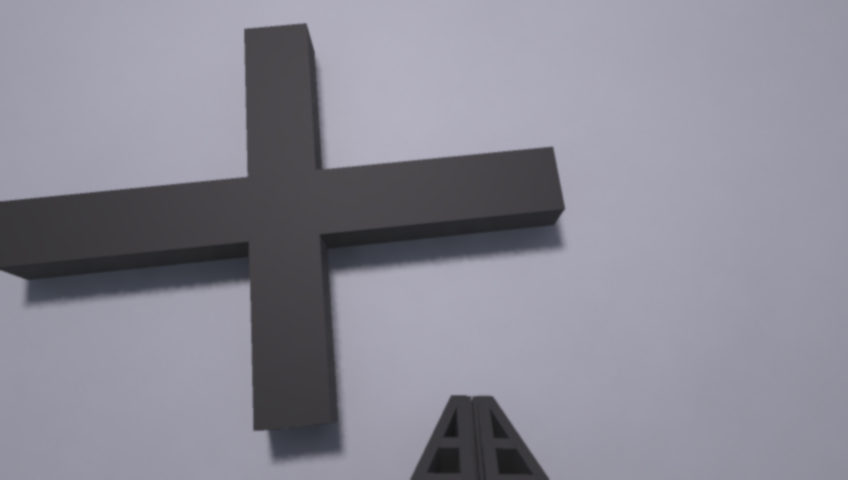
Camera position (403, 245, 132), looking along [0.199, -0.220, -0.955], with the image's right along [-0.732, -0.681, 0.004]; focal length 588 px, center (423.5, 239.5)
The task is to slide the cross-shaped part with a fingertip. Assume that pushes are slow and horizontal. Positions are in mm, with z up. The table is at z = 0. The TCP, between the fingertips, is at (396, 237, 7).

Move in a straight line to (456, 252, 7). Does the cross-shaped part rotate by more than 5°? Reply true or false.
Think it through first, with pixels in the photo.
The push goes from (470, 417) to (223, 275).
In the photo, it goes mostly left.
The center of mass is at (288, 213).
The push's line passes below the center of mass.
Pushing left, below the center of mass, turns it clockwise.
Answer: true
